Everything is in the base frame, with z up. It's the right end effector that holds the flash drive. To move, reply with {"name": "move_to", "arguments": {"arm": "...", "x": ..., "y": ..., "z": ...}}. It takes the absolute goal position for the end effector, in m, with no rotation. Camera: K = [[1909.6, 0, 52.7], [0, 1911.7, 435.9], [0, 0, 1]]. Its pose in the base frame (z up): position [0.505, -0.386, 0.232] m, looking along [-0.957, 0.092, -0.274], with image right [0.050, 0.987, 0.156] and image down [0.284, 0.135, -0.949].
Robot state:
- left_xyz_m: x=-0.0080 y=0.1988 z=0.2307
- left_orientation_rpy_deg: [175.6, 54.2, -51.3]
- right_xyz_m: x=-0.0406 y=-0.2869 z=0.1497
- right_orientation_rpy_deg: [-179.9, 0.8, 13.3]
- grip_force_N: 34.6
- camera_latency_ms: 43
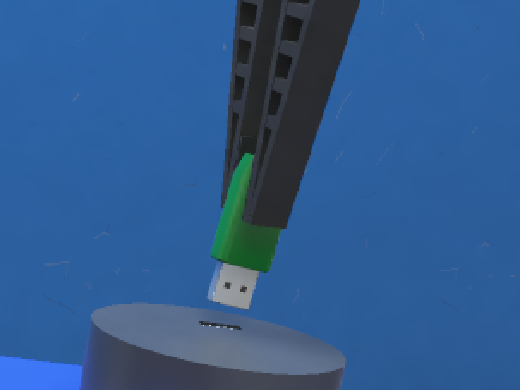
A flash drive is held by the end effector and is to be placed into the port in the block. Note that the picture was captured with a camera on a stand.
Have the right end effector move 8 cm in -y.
{"name": "move_to", "arguments": {"arm": "right", "x": -0.0406, "y": -0.3669, "z": 0.1497}}
